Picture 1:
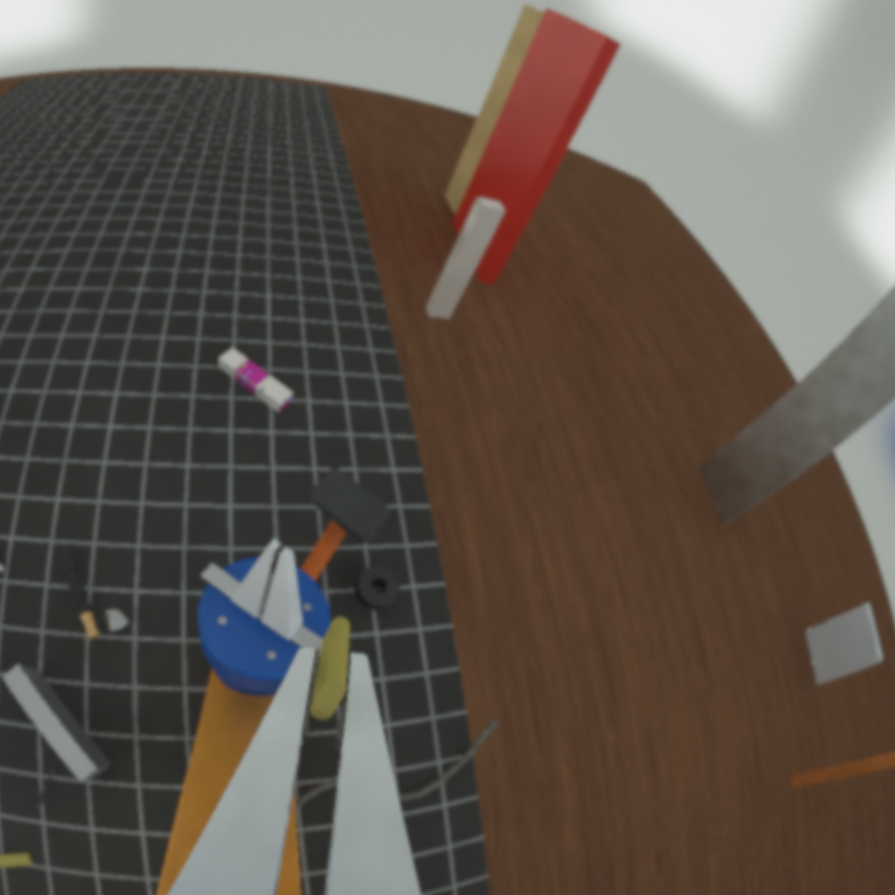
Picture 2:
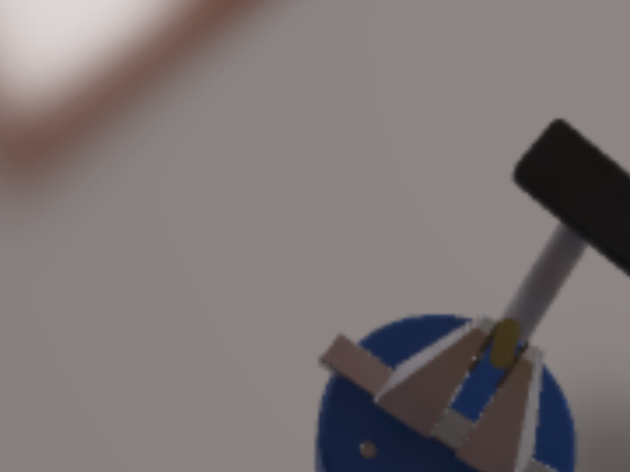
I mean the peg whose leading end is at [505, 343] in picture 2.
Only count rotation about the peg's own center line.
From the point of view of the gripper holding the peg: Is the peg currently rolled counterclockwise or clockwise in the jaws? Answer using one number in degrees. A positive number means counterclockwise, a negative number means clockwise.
-17.8
